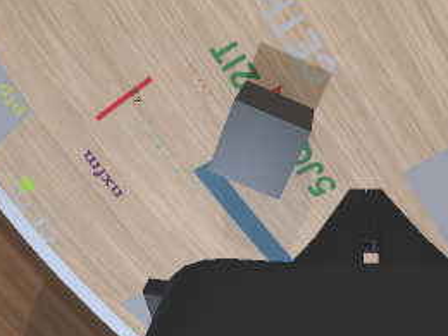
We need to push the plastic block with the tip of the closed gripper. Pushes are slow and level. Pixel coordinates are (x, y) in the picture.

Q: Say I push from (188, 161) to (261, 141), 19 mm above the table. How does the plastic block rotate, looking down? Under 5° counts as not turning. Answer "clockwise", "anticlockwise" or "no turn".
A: anticlockwise
